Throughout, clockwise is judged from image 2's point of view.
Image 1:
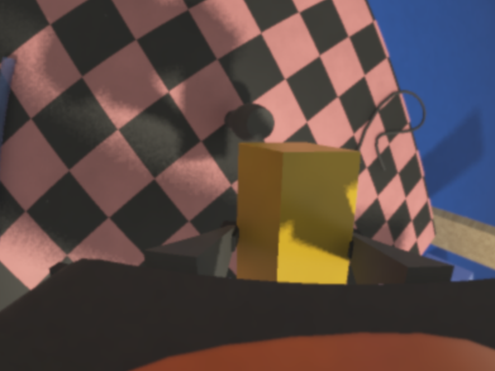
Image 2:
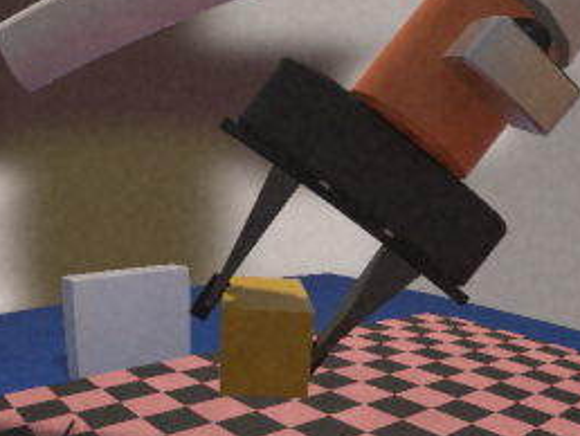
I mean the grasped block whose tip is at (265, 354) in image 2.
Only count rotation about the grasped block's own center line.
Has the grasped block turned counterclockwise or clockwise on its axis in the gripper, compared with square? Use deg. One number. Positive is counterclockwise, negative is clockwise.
32
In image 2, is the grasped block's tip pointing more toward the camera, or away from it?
Toward
